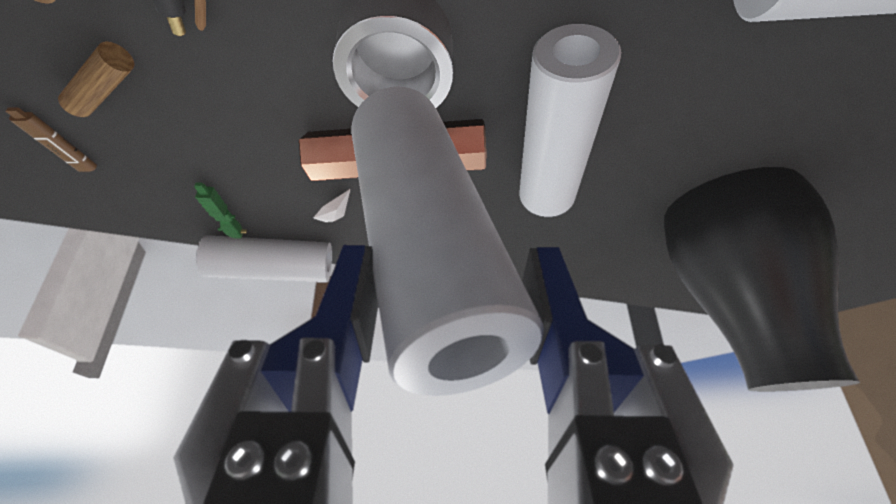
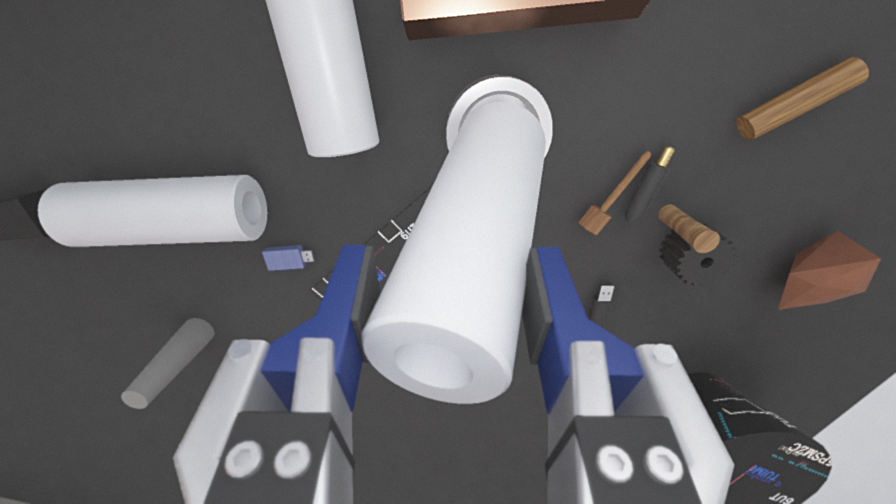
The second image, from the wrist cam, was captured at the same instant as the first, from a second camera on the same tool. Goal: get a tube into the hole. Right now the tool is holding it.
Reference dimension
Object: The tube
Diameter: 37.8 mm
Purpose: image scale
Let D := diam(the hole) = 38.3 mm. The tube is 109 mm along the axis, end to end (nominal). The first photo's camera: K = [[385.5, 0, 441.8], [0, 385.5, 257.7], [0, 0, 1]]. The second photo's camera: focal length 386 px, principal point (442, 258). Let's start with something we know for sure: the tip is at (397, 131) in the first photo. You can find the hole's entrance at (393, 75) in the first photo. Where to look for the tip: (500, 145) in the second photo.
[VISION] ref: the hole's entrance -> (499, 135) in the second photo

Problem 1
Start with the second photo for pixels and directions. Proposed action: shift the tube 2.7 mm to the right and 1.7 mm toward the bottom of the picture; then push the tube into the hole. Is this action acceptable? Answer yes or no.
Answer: No. Tilt the tube's back end 13° to the right and 17° toward the top of the picture, pivoting on its tip. Then make that move, and guide it straight in.

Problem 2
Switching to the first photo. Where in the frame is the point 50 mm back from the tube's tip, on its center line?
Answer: (420, 204)

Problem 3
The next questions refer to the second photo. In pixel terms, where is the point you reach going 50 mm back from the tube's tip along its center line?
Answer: (479, 216)

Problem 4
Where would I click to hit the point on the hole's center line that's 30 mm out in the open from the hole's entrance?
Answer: (506, 148)

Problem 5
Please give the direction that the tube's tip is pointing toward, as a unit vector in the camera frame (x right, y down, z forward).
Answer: [0.25, -0.69, 0.68]

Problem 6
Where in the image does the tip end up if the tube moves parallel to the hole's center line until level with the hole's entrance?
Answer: (494, 132)

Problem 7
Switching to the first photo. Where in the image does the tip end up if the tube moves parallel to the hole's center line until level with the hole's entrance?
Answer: (400, 78)

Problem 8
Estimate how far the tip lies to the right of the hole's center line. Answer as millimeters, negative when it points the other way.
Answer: 2.9

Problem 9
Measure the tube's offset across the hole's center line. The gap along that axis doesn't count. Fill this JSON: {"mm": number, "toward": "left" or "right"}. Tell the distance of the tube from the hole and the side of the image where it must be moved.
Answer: {"mm": 2.9, "toward": "left"}
